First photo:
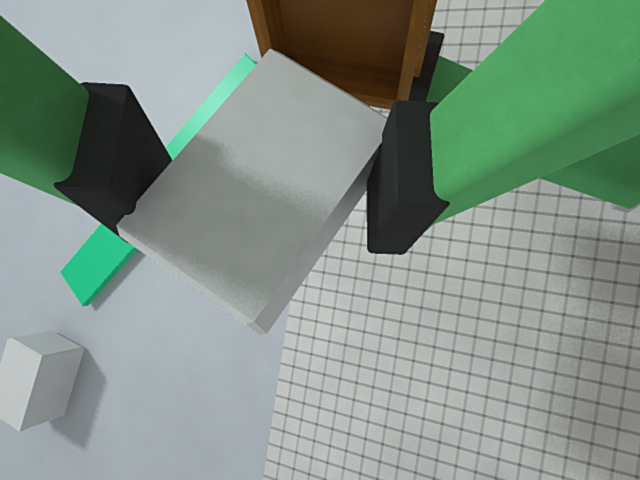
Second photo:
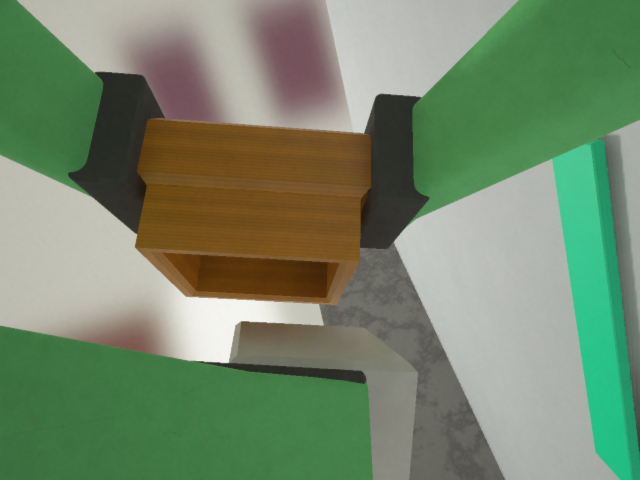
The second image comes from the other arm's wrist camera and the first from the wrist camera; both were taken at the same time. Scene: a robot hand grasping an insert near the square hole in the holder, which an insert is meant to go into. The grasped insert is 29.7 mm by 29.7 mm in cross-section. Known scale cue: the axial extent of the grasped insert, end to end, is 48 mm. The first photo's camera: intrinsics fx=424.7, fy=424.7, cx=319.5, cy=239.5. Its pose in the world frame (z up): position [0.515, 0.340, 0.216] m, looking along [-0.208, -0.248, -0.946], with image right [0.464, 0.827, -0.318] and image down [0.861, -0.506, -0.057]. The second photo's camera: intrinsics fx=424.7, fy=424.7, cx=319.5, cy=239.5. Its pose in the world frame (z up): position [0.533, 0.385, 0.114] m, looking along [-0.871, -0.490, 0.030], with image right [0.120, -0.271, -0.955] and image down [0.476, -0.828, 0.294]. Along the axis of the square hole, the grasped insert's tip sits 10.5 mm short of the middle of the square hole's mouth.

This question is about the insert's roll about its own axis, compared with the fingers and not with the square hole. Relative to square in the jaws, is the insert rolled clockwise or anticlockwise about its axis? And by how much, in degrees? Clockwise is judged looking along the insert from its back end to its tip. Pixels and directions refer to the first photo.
0 degrees
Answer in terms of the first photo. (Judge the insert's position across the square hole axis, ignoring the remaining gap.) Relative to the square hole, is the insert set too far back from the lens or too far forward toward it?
Too far back from the lens, 11 mm.
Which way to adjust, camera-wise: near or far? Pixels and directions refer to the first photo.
Near.
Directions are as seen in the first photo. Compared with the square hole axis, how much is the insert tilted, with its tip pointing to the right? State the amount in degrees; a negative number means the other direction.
20
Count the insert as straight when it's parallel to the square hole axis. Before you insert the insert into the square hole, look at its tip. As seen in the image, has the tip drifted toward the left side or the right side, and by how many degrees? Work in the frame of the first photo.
The right side, 20 degrees
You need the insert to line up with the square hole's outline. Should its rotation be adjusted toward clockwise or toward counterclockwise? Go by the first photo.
It should be adjusted toward counterclockwise.
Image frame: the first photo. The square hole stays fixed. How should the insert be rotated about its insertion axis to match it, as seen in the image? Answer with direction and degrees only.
counterclockwise 7 degrees
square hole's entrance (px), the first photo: (333, 48)
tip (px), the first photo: (329, 121)
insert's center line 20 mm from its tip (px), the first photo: (279, 187)
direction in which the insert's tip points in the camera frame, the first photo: [0.56, -0.79, 0.26]
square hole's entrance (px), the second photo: (256, 282)
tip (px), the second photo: (313, 338)
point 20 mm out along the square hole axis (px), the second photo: (246, 389)
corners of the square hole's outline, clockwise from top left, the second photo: (157, 253), (341, 264), (326, 302), (195, 295)
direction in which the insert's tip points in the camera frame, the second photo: [0.09, -1.00, 0.01]
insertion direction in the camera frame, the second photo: [0.04, -0.94, 0.35]
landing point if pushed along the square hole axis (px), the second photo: (315, 284)
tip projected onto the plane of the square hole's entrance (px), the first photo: (339, 85)
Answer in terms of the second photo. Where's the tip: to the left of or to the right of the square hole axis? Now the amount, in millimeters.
12 mm right
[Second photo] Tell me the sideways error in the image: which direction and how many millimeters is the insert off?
Right, 12 mm
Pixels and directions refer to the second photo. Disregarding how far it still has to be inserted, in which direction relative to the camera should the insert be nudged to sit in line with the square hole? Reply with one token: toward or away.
away
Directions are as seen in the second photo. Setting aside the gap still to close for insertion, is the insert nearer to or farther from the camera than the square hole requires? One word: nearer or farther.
nearer
